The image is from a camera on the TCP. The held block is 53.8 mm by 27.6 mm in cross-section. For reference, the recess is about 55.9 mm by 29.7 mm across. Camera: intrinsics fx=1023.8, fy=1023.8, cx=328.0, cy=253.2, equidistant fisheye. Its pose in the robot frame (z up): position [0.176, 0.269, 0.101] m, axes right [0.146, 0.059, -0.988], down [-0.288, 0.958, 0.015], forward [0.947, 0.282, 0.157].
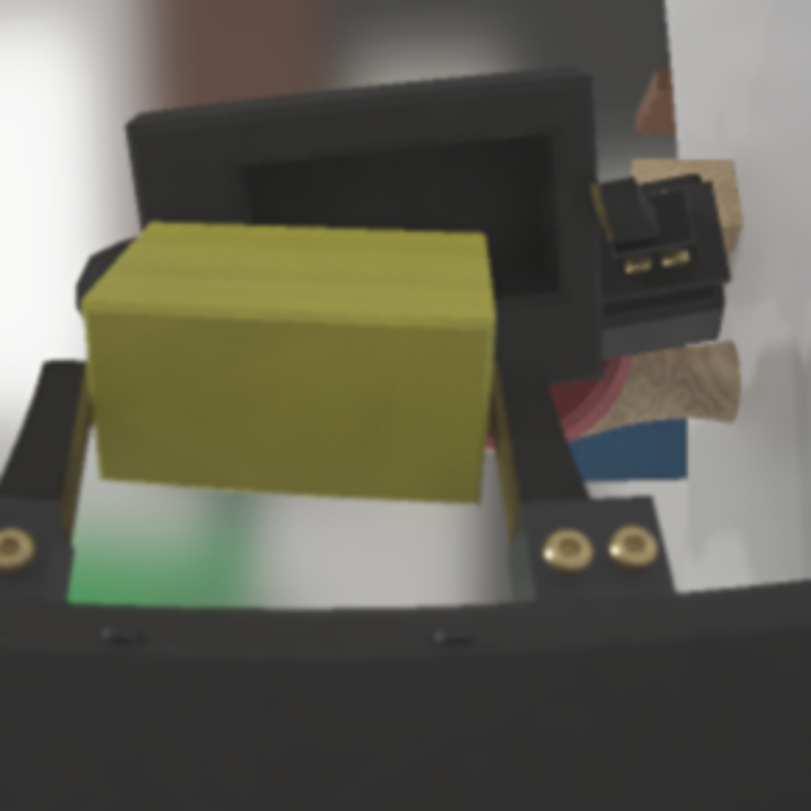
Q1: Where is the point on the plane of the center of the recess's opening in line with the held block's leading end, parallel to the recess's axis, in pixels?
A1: [315, 278]
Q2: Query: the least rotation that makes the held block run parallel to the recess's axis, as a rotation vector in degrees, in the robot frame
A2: [0, -7, 2]
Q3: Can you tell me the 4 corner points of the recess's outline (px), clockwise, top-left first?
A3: [236, 169], [554, 135], [562, 294], [258, 328]
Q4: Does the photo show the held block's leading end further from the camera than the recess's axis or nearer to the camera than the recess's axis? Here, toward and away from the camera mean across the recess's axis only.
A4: further
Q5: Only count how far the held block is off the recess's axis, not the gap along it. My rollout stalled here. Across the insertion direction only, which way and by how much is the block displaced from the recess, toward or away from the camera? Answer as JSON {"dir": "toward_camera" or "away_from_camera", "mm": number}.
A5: {"dir": "away_from_camera", "mm": 6}
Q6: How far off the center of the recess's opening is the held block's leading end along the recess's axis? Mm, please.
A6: 15 mm
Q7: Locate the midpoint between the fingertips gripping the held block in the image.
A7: [291, 368]
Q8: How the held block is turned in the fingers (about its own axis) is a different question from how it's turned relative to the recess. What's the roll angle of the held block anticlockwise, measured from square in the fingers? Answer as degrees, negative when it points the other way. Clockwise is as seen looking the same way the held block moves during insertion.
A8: 0
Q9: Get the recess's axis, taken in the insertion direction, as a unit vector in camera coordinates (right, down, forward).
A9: [-0.01, -0.28, 0.96]
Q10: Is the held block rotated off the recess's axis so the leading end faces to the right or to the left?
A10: right
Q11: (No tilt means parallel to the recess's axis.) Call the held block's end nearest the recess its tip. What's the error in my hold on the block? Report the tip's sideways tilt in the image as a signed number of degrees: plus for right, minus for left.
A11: 7°
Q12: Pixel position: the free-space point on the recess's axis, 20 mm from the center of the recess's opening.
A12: [415, 266]
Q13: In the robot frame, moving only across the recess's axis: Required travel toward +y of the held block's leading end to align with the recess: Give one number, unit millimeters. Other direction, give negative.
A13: -7
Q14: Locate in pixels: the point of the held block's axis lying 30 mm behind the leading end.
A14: [290, 387]
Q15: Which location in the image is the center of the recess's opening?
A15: [404, 233]
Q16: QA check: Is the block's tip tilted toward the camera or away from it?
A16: The tip is tilted 2° toward the camera.
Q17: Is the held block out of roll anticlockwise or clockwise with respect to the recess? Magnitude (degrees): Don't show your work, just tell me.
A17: clockwise, 7°
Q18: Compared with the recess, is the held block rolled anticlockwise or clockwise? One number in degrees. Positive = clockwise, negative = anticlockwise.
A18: 7
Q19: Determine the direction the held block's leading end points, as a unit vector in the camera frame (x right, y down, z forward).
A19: [0.10, -0.32, 0.94]
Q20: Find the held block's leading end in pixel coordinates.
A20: [315, 306]
